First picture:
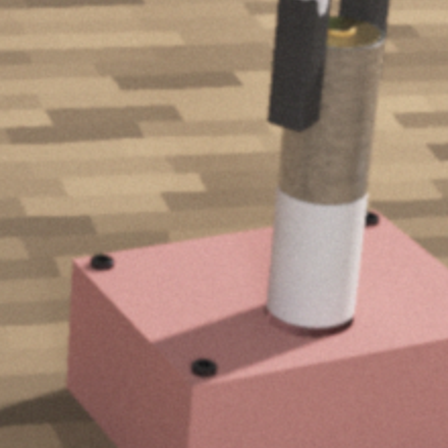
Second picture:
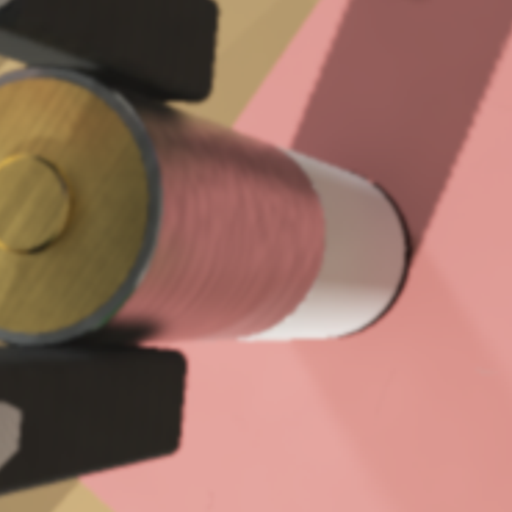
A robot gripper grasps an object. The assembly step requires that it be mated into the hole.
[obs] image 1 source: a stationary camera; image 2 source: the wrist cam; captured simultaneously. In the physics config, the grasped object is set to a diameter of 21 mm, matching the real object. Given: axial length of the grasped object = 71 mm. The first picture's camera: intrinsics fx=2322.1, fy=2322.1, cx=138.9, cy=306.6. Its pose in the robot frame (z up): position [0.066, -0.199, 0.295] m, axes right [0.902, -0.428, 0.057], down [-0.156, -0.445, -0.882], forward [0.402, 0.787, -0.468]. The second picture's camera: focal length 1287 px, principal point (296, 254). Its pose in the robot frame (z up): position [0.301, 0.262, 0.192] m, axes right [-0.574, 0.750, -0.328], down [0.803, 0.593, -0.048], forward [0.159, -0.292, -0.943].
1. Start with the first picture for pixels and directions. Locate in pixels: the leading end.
(309, 307)
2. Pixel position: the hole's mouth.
(309, 315)
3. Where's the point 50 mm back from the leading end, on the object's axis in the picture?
(329, 113)
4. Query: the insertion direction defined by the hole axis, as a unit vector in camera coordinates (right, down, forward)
[-0.06, 0.88, 0.47]
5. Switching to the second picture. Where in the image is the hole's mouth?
(329, 253)
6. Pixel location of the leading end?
(324, 252)
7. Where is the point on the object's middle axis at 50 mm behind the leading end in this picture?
(149, 224)
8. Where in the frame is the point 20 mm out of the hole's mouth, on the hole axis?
(275, 244)
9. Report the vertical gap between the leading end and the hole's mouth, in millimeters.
2.3 mm
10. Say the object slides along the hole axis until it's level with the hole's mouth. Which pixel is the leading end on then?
(329, 253)
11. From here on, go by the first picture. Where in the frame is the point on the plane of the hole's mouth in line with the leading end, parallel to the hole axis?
(309, 315)
